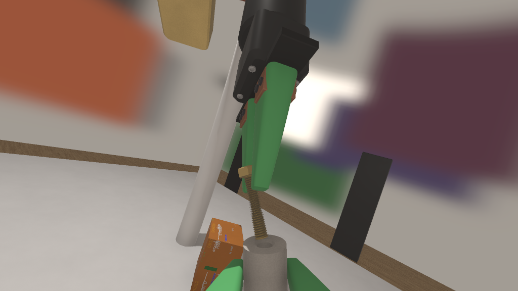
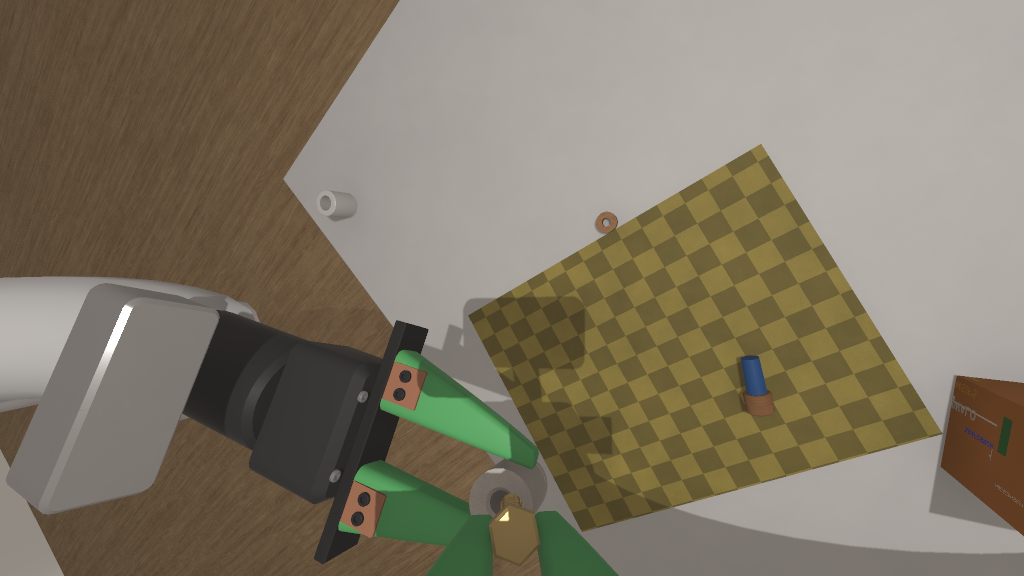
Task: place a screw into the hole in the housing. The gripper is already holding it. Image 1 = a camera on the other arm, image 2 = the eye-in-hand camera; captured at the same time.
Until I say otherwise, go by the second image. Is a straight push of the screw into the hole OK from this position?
No. Swing the screw's back end 16° left and 6° down in the image, pivoting on its tip. Move the screw 4.5 mm left. Then slide it straight in.
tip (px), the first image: (261, 237)
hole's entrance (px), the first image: (264, 243)
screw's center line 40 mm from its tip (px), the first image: (248, 171)
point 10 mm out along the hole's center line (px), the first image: (264, 225)
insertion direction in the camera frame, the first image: [0.02, 1.00, -0.03]
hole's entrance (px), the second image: (500, 504)
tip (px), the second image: (511, 505)
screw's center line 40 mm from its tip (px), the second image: (514, 533)
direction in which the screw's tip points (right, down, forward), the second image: [-0.02, 0.33, 0.94]
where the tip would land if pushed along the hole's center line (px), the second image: (512, 504)
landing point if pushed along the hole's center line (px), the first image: (261, 240)
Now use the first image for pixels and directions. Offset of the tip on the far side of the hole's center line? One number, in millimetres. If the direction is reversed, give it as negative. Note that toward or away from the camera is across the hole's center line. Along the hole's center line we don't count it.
4.2
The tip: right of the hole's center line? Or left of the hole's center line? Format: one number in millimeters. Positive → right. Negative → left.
-1.6
